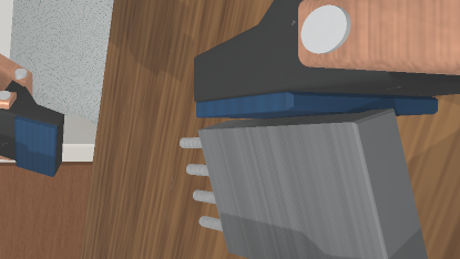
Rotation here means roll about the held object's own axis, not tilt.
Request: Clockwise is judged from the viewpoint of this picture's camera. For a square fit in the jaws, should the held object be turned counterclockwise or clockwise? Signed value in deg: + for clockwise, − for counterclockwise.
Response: +16
